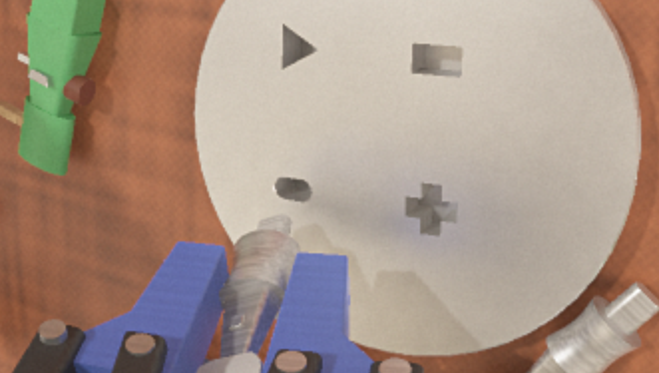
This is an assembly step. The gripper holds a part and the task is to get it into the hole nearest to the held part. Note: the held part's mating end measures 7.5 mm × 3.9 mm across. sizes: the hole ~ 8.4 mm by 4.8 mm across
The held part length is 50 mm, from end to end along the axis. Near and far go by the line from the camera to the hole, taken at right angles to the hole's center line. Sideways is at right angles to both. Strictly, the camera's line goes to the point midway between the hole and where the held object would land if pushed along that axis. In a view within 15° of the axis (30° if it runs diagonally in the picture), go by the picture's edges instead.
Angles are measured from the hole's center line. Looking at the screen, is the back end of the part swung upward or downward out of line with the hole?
downward

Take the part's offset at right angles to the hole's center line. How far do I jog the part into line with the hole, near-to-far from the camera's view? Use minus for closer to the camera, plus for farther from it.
-3 mm

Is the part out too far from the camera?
Yes

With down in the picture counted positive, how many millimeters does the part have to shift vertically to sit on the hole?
-4 mm

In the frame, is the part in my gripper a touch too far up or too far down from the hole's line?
down

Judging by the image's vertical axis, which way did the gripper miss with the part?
Down

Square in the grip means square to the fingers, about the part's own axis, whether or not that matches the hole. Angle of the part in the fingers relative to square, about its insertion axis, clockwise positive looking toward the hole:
-26°

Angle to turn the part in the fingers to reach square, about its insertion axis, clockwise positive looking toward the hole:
+26°

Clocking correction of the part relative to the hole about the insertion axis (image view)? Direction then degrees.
CW 23 deg

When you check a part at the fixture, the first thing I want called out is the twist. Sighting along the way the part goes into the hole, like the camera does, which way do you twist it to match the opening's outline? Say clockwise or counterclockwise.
clockwise

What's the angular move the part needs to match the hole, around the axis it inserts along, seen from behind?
23 degrees clockwise
